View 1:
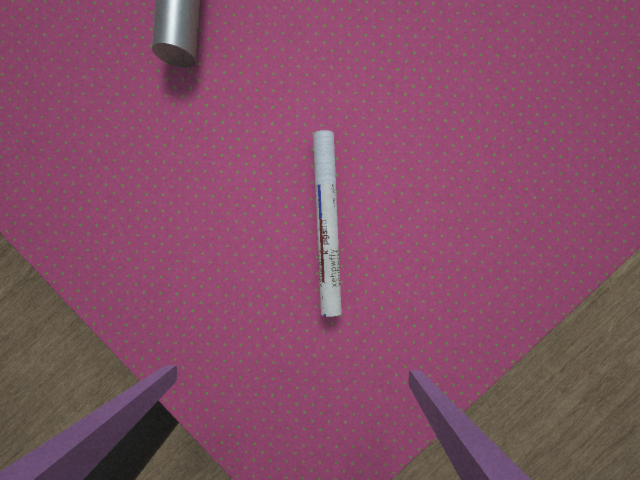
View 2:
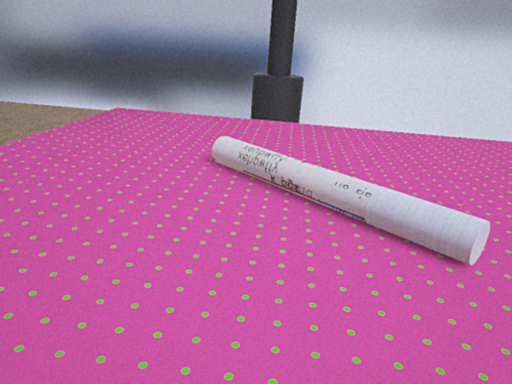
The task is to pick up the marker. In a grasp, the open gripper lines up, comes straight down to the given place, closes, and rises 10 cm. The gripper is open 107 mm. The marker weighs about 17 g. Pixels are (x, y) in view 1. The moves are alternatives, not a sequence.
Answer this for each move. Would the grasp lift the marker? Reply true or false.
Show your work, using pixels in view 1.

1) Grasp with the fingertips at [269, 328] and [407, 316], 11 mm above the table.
Way in: clear.
Between the pads: nothing. They close 2 mm to the side of it.
Answer: false

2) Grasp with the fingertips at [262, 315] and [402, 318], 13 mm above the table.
Way in: clear.
The fingers overlap it by 3 mm from their tips.
They meet a corner or a slope.
That's too steep for friction to hold.
Answer: false
